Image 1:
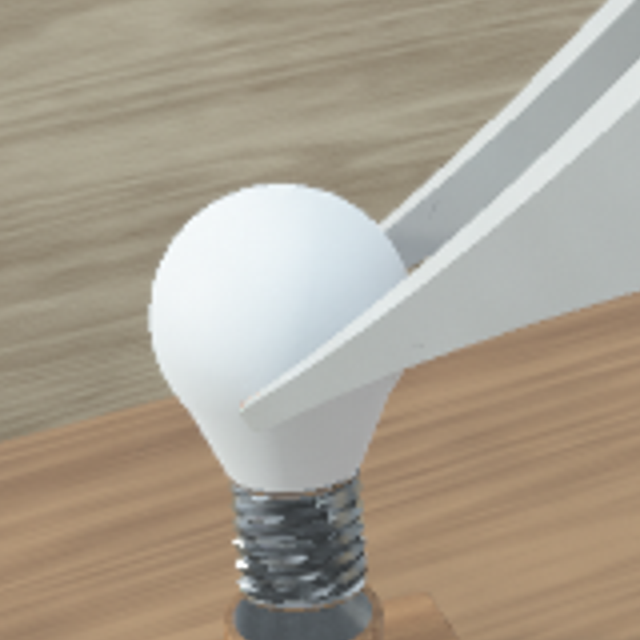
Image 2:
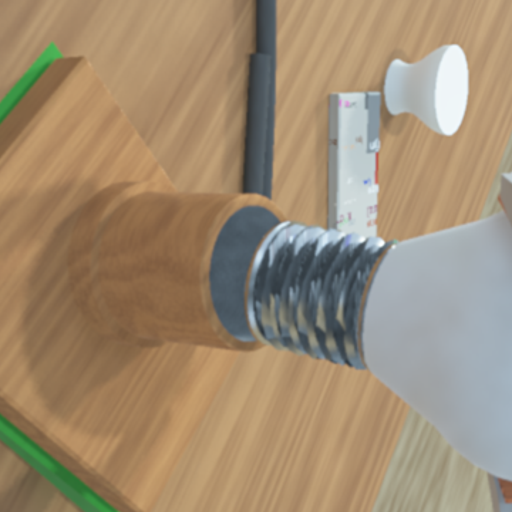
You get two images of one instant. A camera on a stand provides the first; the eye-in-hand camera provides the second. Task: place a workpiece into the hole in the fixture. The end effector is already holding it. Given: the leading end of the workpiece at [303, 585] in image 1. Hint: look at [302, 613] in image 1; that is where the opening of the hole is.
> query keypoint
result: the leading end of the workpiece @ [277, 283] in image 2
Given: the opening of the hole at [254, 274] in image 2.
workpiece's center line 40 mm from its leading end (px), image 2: [464, 325]
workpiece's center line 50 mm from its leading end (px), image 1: [285, 348]
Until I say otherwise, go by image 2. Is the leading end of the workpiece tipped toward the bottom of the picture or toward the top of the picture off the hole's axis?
up
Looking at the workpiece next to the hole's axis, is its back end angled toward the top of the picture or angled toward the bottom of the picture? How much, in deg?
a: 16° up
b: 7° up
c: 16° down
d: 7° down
d
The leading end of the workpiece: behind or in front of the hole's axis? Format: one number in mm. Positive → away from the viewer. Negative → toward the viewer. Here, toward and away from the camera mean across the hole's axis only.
0.3
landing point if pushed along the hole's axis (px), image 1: [305, 609]
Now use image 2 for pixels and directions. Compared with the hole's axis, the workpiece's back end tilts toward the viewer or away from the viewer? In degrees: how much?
away, 5°
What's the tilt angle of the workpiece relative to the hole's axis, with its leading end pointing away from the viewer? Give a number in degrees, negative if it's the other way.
-5
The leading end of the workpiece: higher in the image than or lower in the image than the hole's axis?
lower
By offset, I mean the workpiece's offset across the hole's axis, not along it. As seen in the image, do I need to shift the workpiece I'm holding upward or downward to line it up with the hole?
upward
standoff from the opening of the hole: 5.7 mm
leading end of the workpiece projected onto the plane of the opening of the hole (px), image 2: [254, 281]
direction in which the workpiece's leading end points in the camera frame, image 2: [-0.90, -0.24, 0.38]
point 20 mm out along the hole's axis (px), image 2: [337, 280]
